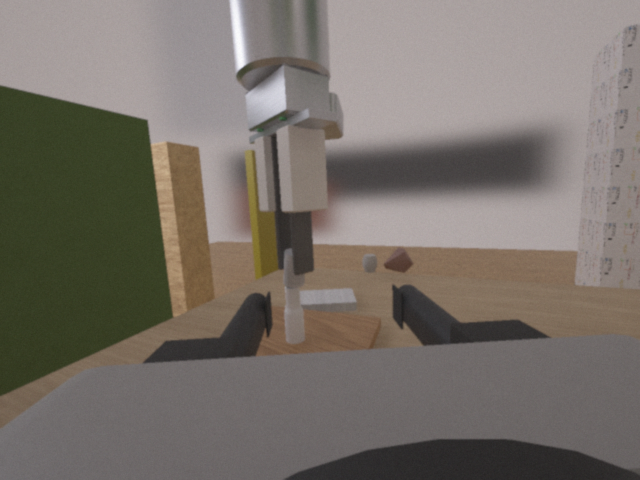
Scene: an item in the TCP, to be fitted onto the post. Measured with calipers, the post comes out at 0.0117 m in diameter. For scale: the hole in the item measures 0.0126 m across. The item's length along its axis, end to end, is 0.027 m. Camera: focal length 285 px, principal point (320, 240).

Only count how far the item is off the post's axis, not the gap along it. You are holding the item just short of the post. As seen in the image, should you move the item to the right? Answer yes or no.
No

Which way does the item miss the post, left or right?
right

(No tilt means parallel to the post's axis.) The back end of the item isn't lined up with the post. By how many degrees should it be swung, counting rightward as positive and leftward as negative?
-5°

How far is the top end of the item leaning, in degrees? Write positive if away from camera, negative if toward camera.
-11°
